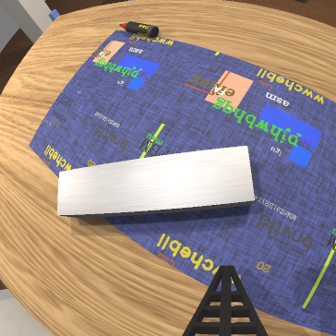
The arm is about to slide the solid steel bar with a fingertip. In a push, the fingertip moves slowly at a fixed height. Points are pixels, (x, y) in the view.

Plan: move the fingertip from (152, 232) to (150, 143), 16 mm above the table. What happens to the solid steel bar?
It slides, and turns counterclockwise by about 30° (seen from above).
